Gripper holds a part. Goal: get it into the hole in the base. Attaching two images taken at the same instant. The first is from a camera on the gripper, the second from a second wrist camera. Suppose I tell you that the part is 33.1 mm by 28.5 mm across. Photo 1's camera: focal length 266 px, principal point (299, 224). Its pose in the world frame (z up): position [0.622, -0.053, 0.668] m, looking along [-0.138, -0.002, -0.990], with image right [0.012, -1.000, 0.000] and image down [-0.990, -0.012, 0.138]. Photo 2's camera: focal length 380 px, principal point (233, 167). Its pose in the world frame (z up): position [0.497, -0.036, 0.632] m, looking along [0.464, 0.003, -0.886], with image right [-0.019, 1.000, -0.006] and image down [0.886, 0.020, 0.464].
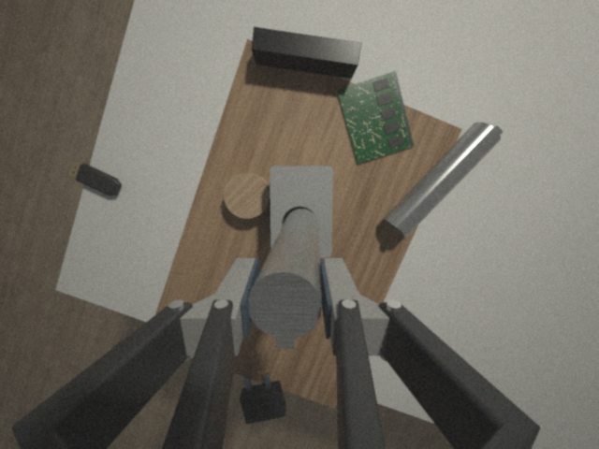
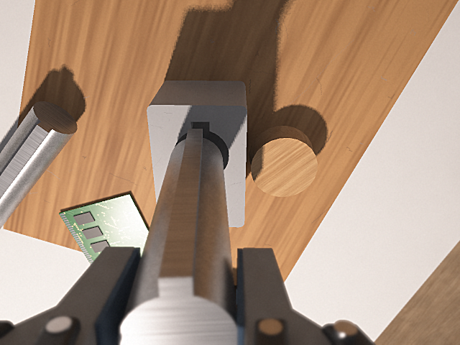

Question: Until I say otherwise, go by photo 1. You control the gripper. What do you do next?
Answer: Tilt the part's back end 3.7 degrees right and 6.4 degrees up in the image, pivoting on its tip. Shift the part 1.9 mm left. Then slide it straight in.
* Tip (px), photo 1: (301, 225)
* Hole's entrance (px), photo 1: (299, 224)
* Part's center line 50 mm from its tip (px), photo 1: (297, 245)
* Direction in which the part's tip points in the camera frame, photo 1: [0.06, -0.25, 0.97]
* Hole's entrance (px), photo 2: (201, 155)
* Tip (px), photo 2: (196, 162)
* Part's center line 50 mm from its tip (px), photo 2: (192, 204)
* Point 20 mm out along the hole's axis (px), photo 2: (198, 172)
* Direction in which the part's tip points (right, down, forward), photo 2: [-0.06, -0.36, 0.93]
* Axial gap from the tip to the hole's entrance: 8.5 mm
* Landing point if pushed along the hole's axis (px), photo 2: (197, 155)
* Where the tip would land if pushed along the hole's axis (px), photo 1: (301, 224)
